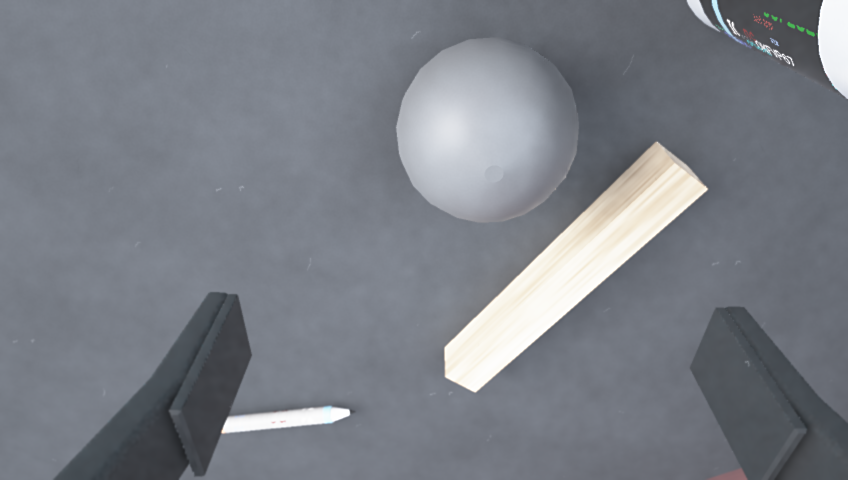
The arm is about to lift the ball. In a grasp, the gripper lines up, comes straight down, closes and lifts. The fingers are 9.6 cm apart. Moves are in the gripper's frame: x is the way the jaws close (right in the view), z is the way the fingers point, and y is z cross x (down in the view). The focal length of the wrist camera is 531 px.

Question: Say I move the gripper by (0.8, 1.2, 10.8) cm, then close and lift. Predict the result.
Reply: It's held firmly, and lifts cleanly.
